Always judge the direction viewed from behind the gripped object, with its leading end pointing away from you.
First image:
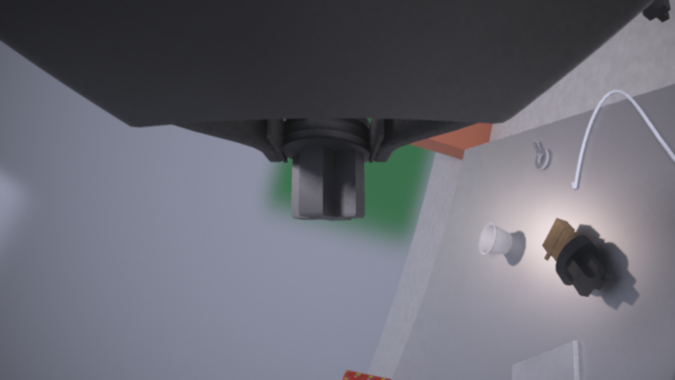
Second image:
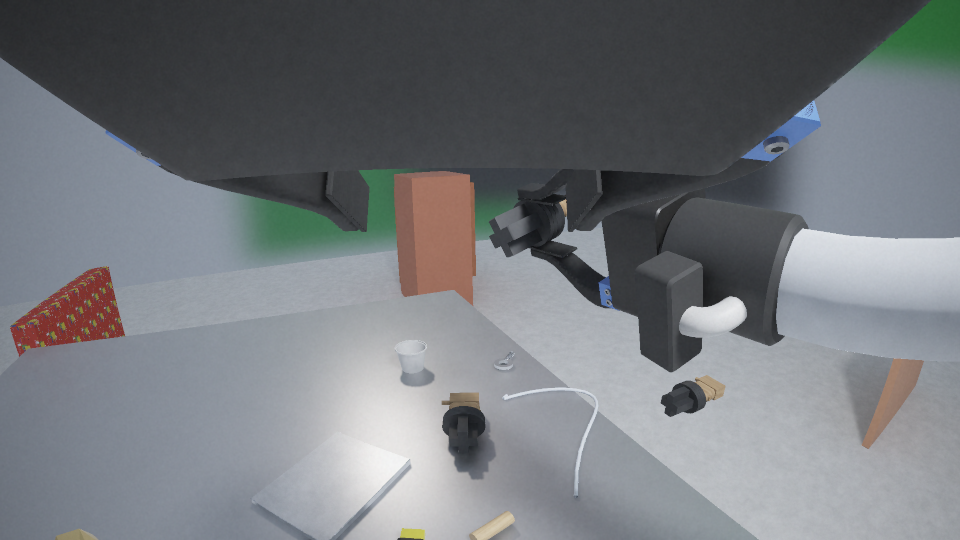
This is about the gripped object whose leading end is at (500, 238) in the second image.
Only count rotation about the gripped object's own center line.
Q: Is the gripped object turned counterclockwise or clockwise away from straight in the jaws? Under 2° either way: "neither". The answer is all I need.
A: clockwise
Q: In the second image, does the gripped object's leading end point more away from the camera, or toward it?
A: toward
